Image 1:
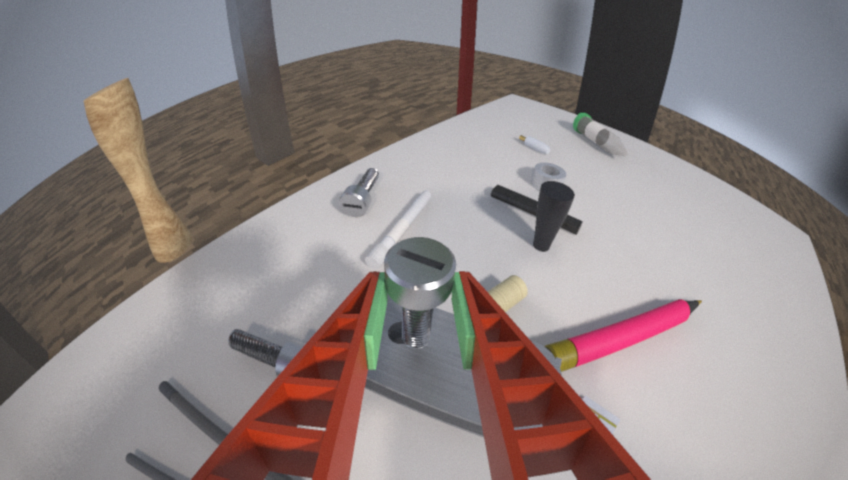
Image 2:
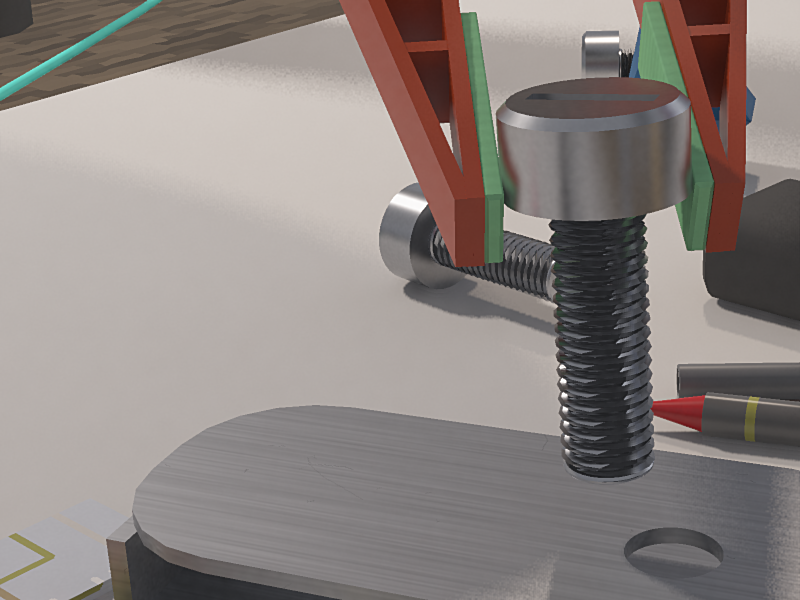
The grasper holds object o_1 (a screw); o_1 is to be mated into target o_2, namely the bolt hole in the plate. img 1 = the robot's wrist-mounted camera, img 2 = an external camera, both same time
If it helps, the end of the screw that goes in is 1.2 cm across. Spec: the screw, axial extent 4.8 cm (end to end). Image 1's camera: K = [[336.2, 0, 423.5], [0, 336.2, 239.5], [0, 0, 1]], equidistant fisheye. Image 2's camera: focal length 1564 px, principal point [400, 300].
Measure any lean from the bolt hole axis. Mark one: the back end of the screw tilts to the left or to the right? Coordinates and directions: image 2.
left

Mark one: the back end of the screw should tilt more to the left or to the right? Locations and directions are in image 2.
right

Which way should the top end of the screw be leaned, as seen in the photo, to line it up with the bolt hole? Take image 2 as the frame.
Right

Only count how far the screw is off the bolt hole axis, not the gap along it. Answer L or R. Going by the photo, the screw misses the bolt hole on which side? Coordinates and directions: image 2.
L

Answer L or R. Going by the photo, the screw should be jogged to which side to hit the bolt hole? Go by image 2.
R

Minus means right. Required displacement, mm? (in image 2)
-8 mm

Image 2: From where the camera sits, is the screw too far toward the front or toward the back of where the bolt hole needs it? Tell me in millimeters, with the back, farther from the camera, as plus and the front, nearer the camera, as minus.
+6 mm
